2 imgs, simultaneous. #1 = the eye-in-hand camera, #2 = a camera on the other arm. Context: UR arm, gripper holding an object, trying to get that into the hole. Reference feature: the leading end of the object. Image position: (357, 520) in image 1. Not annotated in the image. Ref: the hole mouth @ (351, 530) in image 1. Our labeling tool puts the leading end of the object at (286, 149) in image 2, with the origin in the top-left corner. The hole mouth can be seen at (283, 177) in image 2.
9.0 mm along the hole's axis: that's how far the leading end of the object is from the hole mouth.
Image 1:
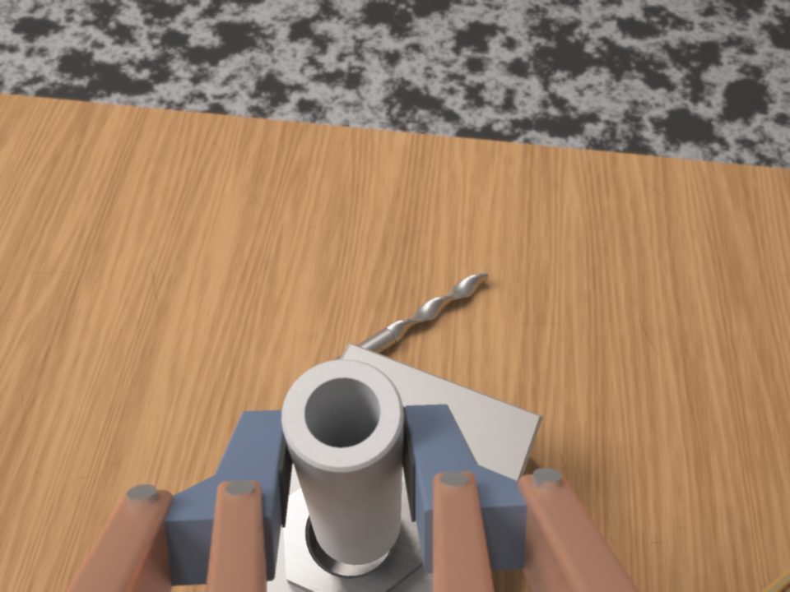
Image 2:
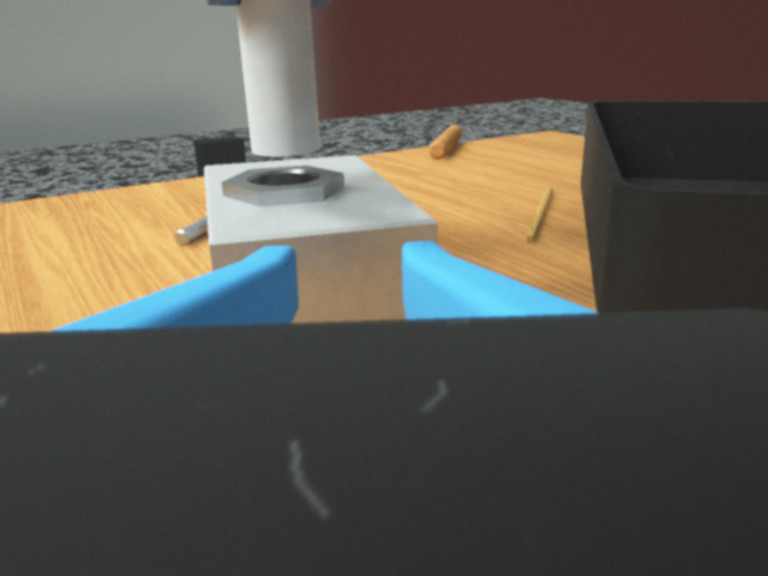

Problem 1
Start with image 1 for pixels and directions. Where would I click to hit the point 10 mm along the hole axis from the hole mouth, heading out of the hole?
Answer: (350, 519)

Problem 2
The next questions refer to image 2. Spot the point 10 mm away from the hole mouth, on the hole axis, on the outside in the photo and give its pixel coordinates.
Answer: (281, 146)

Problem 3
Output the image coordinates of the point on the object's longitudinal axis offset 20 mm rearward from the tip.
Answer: (280, 85)

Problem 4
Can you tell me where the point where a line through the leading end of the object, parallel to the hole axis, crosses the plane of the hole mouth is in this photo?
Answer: (288, 176)

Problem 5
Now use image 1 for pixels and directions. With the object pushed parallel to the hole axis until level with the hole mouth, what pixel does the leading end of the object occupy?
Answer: (357, 530)

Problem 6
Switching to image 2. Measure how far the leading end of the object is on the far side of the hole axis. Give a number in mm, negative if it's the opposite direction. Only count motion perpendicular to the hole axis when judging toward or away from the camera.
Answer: 0.9

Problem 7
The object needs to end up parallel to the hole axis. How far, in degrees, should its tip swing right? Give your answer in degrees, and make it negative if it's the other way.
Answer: -0.9

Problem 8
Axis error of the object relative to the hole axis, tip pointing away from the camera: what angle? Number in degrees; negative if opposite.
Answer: 1.3

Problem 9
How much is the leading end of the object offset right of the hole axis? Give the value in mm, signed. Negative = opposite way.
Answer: 1.5

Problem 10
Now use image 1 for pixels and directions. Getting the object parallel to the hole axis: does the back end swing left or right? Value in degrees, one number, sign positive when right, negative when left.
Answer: 1.4
